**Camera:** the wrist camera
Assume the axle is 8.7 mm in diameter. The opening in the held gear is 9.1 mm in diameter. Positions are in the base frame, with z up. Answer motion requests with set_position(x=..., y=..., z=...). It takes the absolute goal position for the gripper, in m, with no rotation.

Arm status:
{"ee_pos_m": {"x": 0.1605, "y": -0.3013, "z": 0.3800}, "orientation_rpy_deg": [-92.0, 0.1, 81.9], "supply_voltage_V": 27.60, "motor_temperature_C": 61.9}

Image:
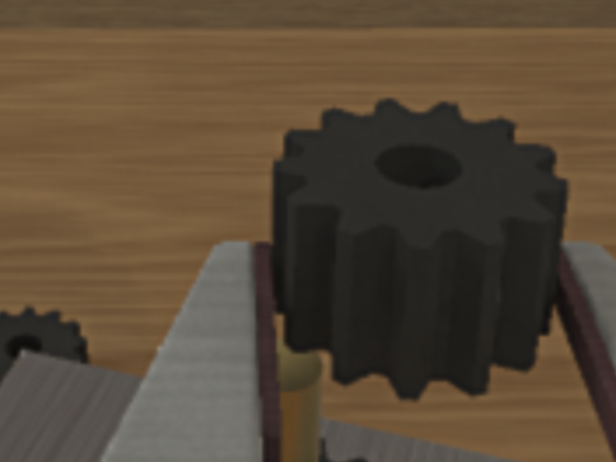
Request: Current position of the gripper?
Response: {"x": 0.1605, "y": -0.3013, "z": 0.3800}
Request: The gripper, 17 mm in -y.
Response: set_position(x=0.1605, y=-0.3183, z=0.3800)
